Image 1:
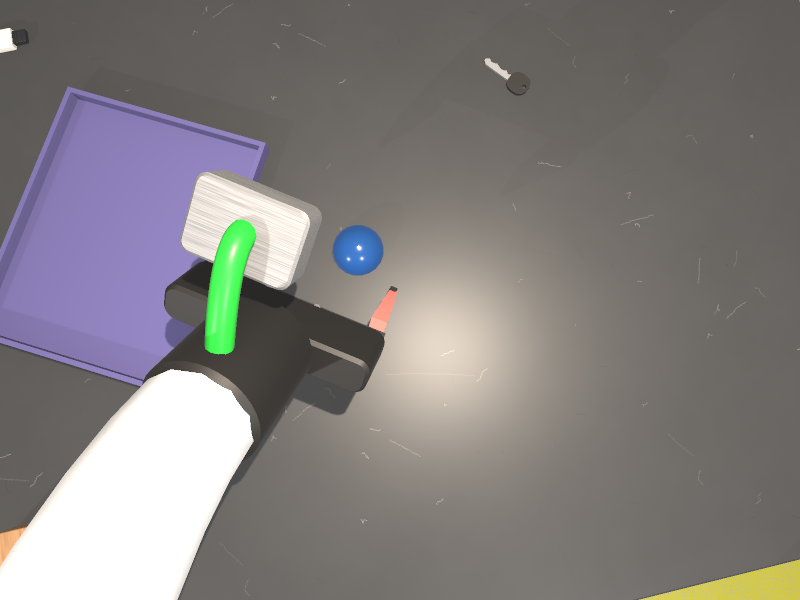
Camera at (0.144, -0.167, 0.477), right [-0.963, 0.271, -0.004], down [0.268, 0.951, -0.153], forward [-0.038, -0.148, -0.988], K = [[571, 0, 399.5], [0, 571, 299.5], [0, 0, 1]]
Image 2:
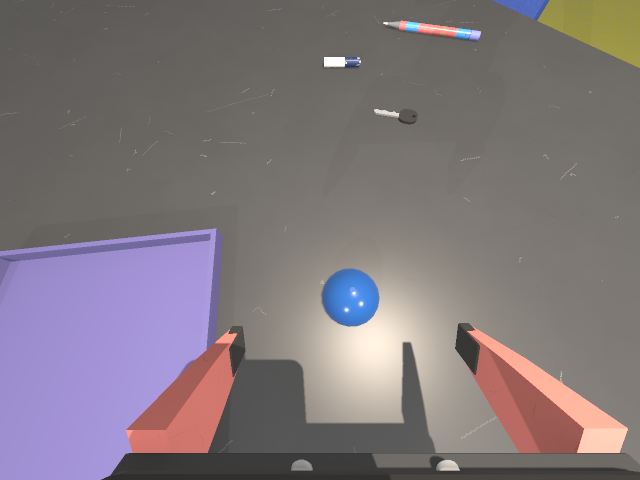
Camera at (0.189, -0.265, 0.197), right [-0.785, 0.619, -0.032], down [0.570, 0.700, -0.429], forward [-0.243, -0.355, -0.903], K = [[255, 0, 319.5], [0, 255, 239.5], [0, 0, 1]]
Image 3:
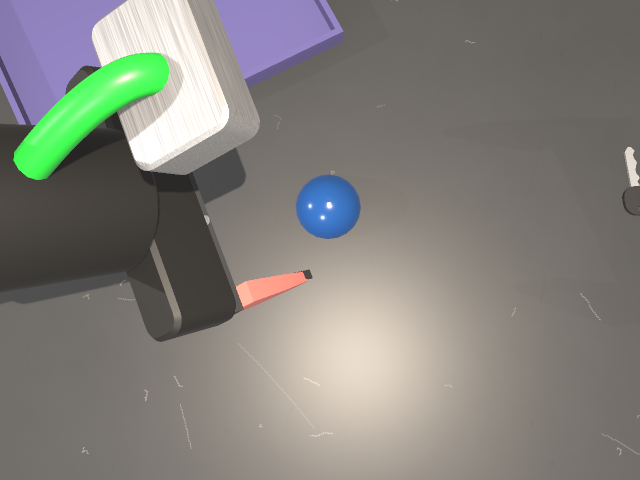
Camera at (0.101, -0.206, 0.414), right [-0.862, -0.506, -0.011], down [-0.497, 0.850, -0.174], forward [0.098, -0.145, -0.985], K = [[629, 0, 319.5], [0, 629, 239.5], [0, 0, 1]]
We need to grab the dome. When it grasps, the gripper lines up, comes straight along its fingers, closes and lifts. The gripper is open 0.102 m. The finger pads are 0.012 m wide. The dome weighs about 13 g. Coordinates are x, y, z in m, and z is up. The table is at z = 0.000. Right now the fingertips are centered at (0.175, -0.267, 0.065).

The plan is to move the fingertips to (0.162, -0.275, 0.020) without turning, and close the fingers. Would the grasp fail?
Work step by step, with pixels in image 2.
Open fingertips: (274, 319) and (428, 317)
Their height above the table: 0.020 m
Way in: clear.
Between the pads: nothing. They close 0.006 m short of it.
Answer: Yes

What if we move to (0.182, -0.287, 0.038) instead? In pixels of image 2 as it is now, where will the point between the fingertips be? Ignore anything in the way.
(315, 320)

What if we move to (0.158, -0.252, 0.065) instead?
(397, 340)
